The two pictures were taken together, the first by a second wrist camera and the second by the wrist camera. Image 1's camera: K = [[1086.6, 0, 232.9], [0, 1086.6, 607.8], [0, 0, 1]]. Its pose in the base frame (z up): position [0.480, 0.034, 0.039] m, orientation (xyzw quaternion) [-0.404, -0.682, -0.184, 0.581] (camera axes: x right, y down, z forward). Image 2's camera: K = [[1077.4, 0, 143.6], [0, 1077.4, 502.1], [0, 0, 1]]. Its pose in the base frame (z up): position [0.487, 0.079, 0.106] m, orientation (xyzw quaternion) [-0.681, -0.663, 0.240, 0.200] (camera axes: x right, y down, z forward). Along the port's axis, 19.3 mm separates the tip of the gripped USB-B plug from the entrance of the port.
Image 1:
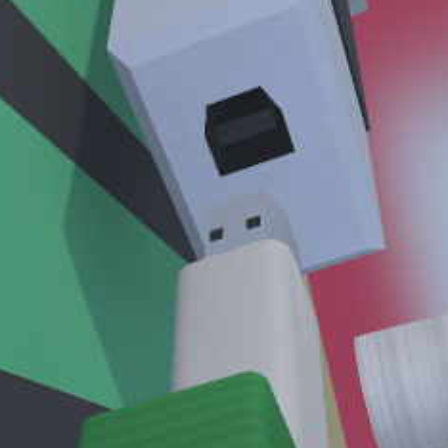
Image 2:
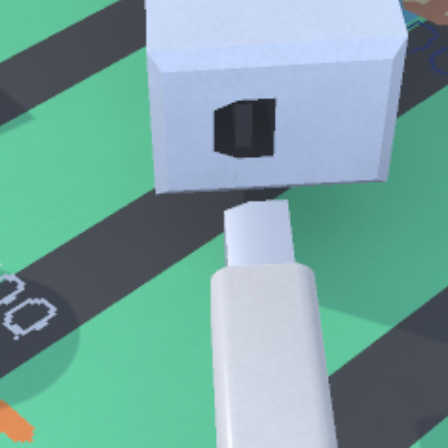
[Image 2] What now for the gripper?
It's lined up and straight, so guide it straight in.

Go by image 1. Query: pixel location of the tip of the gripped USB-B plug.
x=247, y=230

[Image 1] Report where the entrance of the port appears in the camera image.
x=245, y=131

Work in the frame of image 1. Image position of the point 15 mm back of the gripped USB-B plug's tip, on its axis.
x=249, y=322

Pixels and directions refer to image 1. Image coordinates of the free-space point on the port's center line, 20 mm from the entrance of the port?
x=247, y=233

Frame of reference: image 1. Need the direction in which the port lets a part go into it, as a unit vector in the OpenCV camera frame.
[0.00, -0.77, 0.64]

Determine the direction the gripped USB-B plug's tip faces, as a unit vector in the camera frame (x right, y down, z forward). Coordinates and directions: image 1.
[0.00, -0.76, 0.65]

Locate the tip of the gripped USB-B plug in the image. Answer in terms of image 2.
x=255, y=227

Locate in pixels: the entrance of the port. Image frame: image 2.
x=244, y=129

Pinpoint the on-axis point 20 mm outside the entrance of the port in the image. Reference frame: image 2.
x=254, y=231

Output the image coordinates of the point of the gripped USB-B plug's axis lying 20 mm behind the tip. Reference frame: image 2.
x=265, y=348

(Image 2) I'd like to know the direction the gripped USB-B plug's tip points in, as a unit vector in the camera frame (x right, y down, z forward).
[0.00, -0.81, 0.59]

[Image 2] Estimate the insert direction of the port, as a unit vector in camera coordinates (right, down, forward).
[-0.01, -0.81, 0.59]

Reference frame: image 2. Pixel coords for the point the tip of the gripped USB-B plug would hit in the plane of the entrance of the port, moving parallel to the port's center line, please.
x=245, y=129

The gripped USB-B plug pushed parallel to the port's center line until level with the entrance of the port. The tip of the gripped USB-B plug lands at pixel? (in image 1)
x=245, y=132
